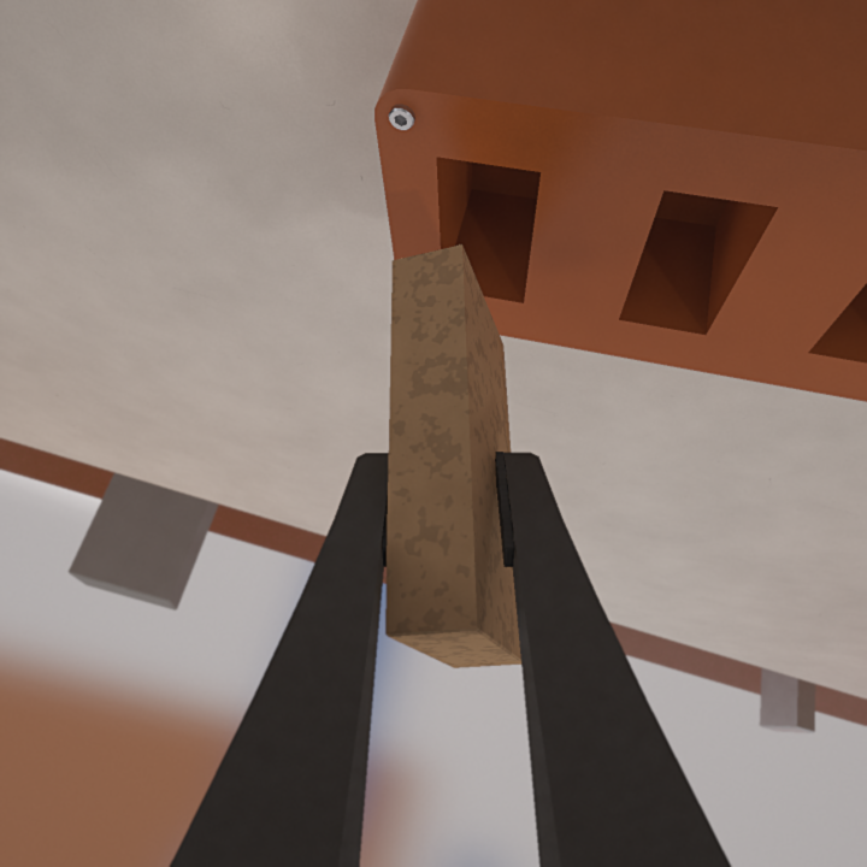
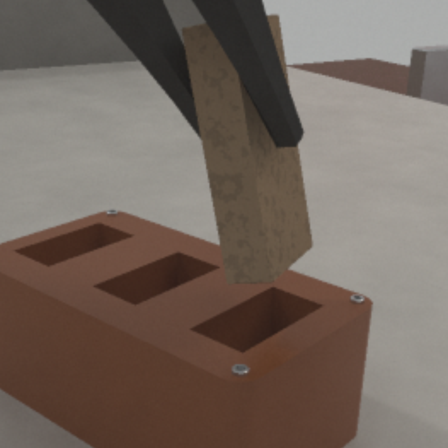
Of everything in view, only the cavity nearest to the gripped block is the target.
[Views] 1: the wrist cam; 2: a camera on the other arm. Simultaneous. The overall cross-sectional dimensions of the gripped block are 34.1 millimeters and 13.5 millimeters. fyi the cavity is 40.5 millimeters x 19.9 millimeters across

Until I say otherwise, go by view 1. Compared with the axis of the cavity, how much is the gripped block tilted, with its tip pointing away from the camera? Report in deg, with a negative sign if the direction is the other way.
4
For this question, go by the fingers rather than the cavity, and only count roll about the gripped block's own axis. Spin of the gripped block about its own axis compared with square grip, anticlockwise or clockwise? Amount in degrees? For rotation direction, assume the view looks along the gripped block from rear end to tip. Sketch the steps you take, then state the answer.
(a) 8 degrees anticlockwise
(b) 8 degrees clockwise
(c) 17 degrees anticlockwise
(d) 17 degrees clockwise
Across its tip, its midline runs from (421, 311) to (485, 298)
Square in the fingers, that would run from (419, 306) to (486, 304)
So it's rolled about 17° anticlockwise
Final answer: c
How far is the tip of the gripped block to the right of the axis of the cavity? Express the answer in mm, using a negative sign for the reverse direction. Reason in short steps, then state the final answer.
Tip at (453, 305), cavity at (485, 238)
Gap along the axis ≈ 17.6 mm
Pushed straight in, it lands at (471, 239)
Its miss has a component of 12.9 px to the left
Scale that way ≈ 4.67 px/mm
Offset = 12.9 / 4.67 = 2.8 mm
Final answer: -2.8
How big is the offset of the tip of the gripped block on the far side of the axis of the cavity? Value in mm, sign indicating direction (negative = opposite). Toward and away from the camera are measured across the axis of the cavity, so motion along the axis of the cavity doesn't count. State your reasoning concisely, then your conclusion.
View 1: tip at (453, 305), cavity at (485, 238)
View 2: tip at (272, 264), cavity at (259, 317)
Let g be the gap along the axis, d the offset away from view 1's camera, and s the offset to the right in view 1
s ≈ -2.8 mm
In view 1 it looks 14.3 mm out along the axis: 0.76 g + 0.65 d + 0.01 s = 14.3
In view 2 it looks 3.0 mm across the axis (right is positive): 0.71 d - 0.7 s = 3.0
Solving: g = 17.6 mm, d = 1.5 mm
Final answer: 1.5
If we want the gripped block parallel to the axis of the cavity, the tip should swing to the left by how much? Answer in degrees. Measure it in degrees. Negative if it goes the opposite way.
-14
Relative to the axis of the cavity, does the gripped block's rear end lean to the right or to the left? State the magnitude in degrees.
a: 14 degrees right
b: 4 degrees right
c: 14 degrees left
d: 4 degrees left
a
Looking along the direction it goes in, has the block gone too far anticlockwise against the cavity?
Yes
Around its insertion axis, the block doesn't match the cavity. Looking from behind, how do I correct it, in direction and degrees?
Clockwise by 16°
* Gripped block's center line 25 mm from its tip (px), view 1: (456, 413)
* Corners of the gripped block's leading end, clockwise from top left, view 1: (392, 259), (462, 243), (503, 343), (445, 354)
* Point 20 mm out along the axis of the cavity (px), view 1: (464, 314)
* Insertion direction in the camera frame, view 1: [0.24, -0.88, 0.41]
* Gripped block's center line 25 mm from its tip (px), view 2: (258, 180)
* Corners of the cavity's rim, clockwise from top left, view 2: (189, 329), (272, 286), (324, 305), (242, 353)
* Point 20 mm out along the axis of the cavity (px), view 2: (262, 255)
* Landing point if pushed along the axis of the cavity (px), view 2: (268, 319)
